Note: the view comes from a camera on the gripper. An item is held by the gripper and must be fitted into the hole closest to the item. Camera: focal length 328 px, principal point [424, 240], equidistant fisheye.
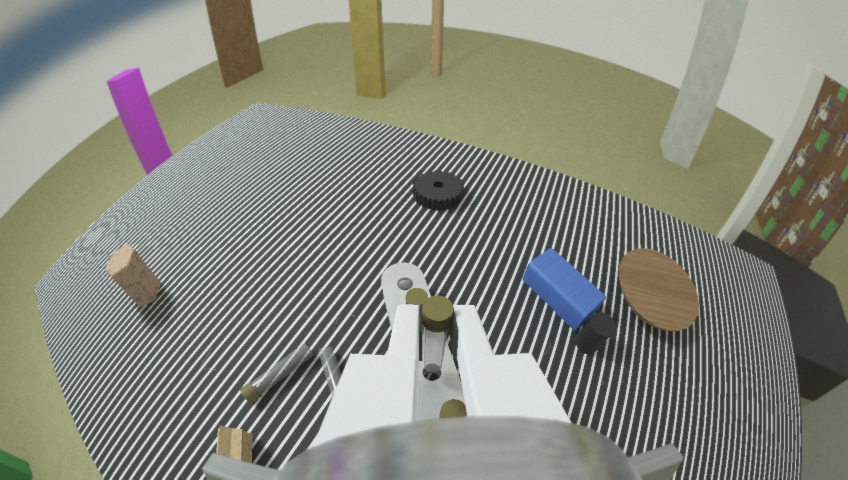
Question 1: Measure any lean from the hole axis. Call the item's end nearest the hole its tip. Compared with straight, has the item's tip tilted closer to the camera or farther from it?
Closer to the camera.

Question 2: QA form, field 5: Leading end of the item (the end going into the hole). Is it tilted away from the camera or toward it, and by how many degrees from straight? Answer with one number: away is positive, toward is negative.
-2°
